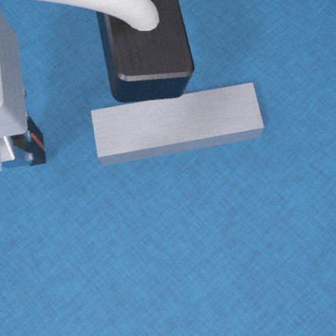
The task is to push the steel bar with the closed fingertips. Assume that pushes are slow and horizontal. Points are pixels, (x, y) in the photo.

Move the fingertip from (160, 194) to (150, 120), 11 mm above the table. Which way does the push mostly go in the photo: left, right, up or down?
up

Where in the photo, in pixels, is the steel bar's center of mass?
(177, 124)

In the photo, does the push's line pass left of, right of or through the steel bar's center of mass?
Left of it

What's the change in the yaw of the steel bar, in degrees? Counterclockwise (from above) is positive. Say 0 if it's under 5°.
-31
